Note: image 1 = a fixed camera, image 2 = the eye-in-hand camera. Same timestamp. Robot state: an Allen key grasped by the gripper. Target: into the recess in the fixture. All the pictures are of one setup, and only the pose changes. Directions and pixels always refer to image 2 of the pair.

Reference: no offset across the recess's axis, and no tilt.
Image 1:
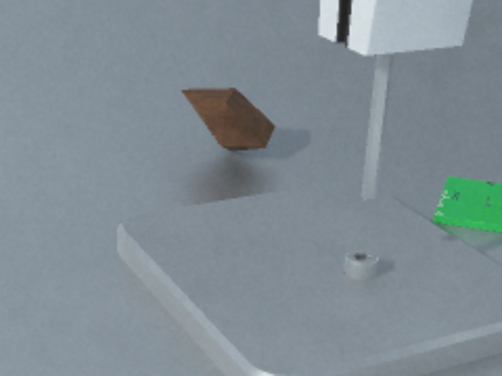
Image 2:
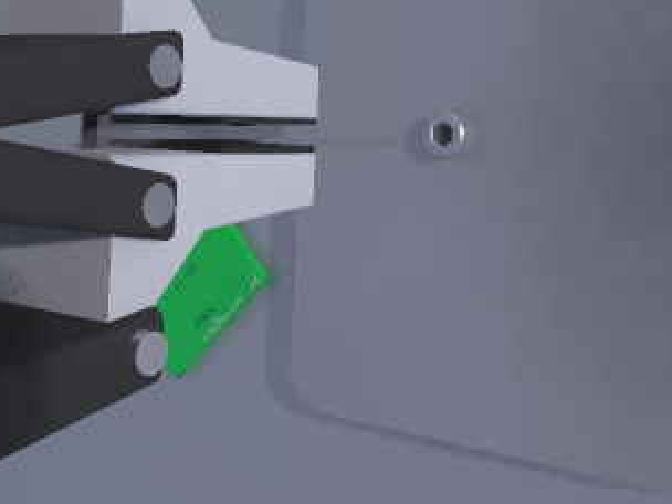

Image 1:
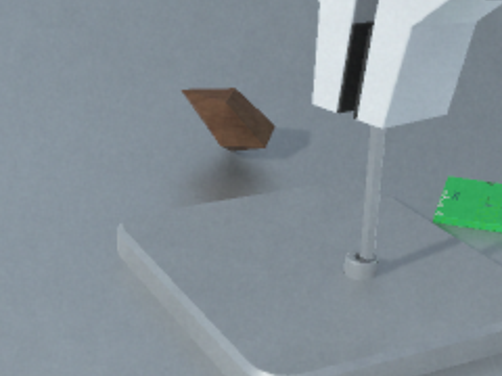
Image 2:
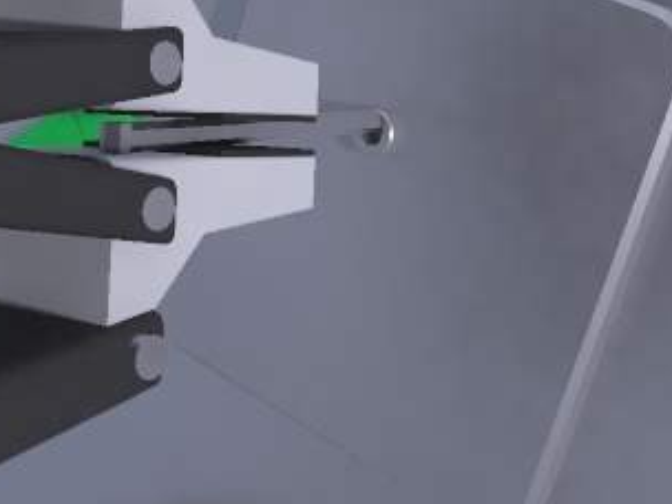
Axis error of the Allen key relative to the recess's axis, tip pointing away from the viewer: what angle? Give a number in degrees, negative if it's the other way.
1.8
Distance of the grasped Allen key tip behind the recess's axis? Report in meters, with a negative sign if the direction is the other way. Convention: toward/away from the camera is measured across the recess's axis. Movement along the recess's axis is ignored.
-0.0007
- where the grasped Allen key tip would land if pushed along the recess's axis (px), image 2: (374, 121)
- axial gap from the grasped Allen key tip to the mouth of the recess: 0.0007 m

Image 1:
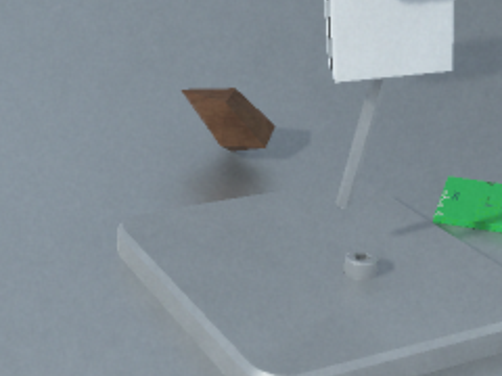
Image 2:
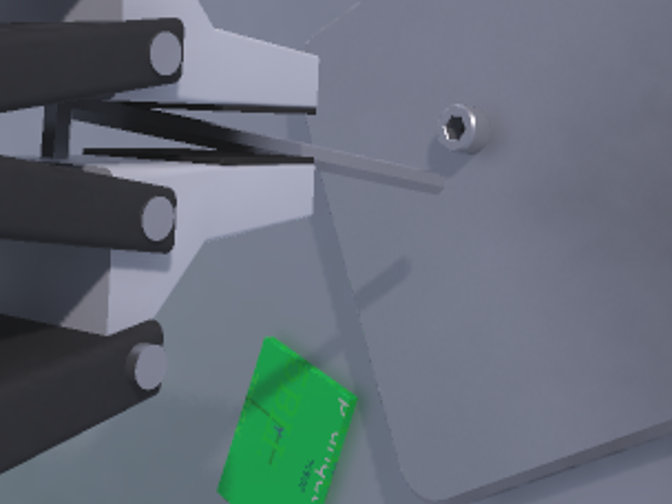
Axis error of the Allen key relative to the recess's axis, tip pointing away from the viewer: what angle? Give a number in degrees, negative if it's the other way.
-9.2
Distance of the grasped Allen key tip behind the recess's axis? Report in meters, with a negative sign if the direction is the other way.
-0.0050
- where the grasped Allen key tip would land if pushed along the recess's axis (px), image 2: (473, 187)
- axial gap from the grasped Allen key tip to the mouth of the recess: 0.0085 m

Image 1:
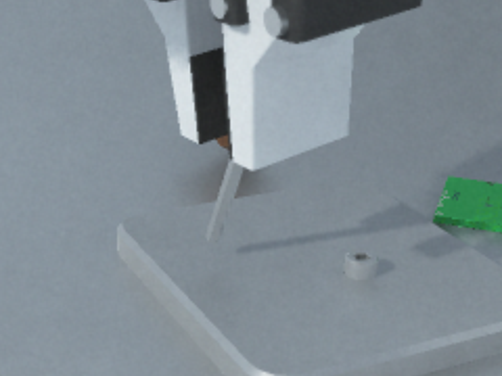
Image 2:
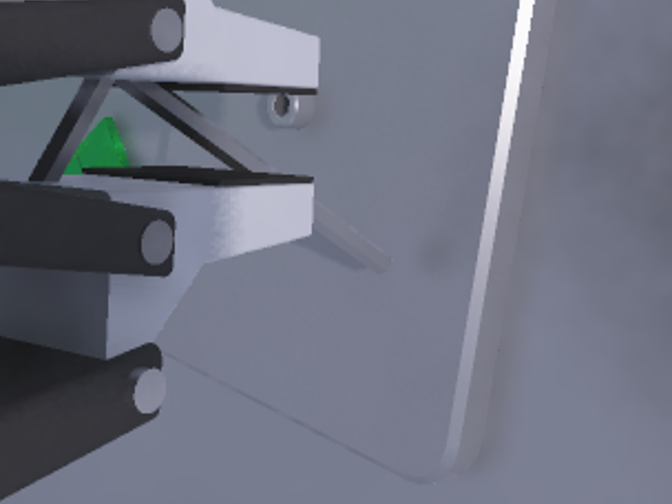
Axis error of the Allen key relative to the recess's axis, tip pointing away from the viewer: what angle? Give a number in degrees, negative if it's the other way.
5.8
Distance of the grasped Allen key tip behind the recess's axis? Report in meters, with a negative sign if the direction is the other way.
-0.0239
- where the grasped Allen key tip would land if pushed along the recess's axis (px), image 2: (389, 264)
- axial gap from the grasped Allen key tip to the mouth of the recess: 0.0014 m
